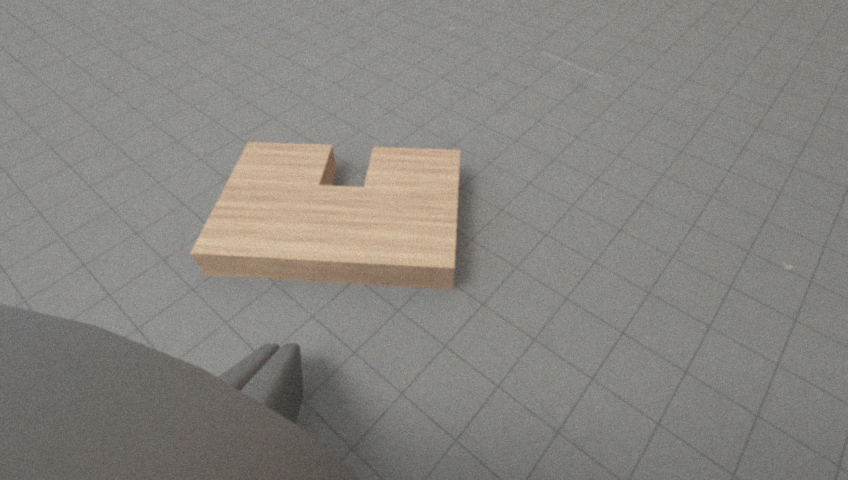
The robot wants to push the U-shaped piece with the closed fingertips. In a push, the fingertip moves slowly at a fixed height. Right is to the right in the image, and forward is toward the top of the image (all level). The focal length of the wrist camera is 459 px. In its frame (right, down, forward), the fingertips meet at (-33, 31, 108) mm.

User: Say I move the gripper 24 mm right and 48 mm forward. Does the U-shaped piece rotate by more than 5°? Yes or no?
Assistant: Yes

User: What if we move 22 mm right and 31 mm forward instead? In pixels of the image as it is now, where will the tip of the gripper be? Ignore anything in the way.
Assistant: (386, 263)
